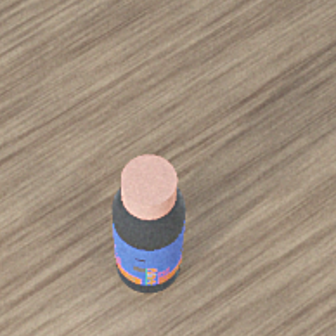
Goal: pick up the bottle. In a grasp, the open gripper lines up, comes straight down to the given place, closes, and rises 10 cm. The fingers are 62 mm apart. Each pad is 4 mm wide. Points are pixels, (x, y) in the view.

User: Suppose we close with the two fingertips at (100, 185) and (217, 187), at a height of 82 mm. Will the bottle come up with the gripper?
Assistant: No.
